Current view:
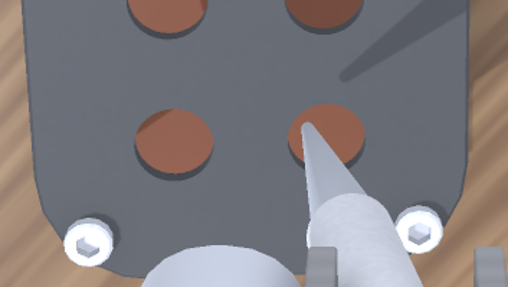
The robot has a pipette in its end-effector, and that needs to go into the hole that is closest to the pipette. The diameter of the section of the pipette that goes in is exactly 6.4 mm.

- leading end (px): (307, 128)
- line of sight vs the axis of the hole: 24.9°
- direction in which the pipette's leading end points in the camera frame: [-0.18, -0.20, 0.96]
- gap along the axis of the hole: 6 mm
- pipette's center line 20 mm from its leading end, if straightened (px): (312, 218)
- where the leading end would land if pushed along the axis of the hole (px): (306, 103)
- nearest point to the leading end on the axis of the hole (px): (328, 165)
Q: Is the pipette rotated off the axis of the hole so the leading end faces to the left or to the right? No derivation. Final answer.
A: left
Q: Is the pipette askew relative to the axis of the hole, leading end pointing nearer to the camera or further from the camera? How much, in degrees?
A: further, 5.7°
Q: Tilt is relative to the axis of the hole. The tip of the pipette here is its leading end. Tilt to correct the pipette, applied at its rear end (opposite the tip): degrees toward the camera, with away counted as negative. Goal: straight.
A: -5.7°
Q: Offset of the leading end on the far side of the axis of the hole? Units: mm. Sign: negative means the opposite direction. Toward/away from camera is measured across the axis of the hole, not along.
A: -4
